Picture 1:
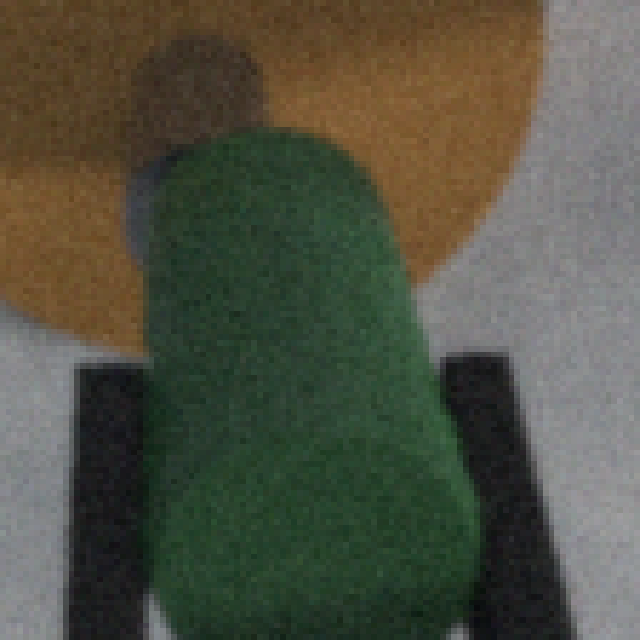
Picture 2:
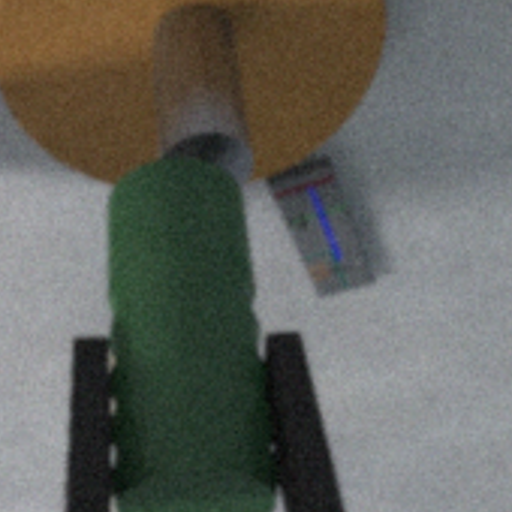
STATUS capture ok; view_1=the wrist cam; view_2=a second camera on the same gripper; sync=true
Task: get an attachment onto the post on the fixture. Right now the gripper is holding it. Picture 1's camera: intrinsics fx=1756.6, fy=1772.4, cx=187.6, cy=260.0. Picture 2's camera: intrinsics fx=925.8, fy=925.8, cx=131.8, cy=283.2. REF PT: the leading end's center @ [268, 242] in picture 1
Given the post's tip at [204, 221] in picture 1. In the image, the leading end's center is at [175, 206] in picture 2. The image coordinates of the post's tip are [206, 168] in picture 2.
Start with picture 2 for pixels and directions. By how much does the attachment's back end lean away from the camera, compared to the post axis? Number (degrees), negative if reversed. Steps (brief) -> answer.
If it were straight, the attachment would be seen about 46° from end-on
It's seen about 46° from end-on
Its back end leans 46 - 46 = 0°
So: 0
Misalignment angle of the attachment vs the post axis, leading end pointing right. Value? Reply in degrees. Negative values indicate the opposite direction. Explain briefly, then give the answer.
Leading end at [175, 206]
50 mm back along its center line: [192, 456]
If it were straight, that would be at [192, 456]
The difference has a component of 0.0 px left
At about 6.9 px/mm, that's 0.0 / 6.9 = 0.0 mm
Its back end leans asin(0.0 / 50) = 0° that way
So: 0
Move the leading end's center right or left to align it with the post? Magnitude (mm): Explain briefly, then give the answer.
Leading end at [175, 206], post at [206, 168]
Gap along the axis ≈ 8.6 mm
Pushed straight on, it lands at [173, 172]
Its miss has a component of 33.7 px left
Scale that way ≈ 5.44 px/mm
Offset = 33.7 / 5.44 = 6.2 mm
So: Right, 6.2 mm
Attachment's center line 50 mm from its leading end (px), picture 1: [305, 511]
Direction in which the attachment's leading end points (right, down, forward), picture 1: [-0.01, -0.40, 0.92]
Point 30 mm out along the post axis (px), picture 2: [219, 296]
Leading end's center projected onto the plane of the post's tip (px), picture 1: [263, 210]
